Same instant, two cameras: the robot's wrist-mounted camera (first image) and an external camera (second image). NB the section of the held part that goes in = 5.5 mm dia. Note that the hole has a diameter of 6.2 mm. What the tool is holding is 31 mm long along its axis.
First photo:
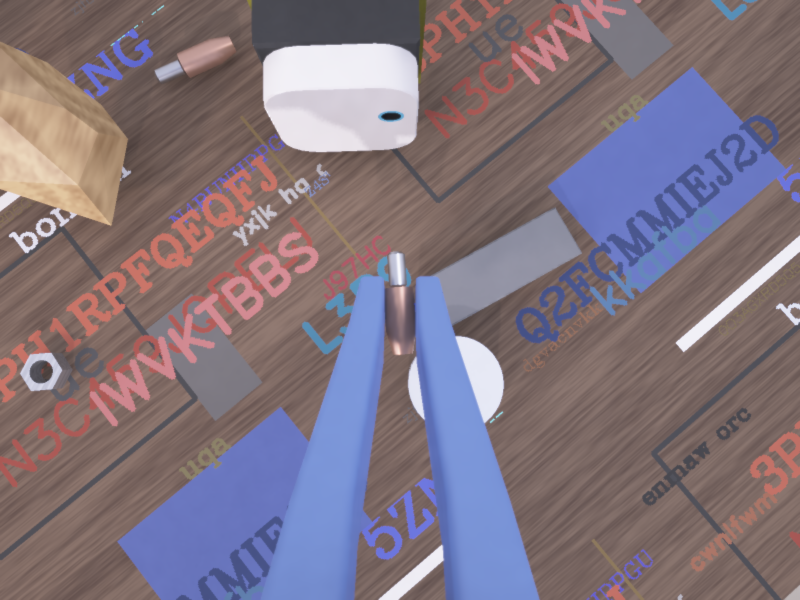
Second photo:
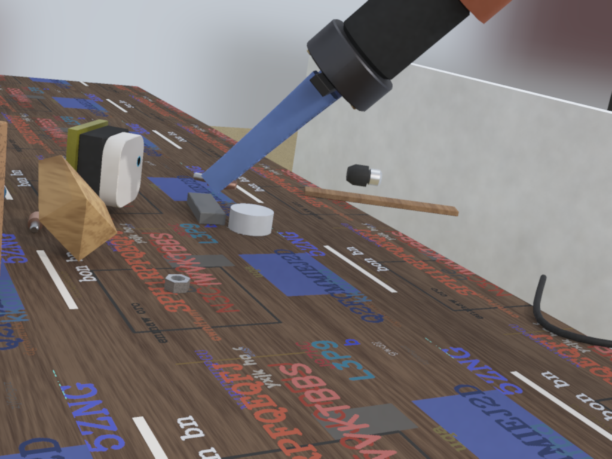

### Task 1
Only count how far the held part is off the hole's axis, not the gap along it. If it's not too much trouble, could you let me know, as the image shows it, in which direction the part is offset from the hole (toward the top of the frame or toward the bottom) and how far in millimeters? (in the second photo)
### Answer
Toward the bottom of the frame, 3 mm

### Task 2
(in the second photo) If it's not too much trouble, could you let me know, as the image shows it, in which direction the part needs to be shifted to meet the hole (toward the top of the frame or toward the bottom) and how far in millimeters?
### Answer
Toward the top of the frame, 3 mm

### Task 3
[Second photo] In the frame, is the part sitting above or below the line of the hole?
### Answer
Below

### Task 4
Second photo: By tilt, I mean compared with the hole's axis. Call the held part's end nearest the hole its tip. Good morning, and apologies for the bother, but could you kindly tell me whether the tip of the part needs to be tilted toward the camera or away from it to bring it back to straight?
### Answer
Away

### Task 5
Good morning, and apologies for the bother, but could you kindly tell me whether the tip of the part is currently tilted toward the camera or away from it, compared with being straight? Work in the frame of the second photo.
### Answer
Toward

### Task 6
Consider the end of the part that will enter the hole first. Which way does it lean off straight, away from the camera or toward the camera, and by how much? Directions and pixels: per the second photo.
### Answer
Toward the camera, 3°

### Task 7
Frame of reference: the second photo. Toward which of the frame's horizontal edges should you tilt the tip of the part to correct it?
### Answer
Toward the bottom edge

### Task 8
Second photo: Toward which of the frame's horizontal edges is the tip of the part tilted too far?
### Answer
Toward the top edge

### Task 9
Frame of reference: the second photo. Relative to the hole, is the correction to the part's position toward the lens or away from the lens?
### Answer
Toward the lens
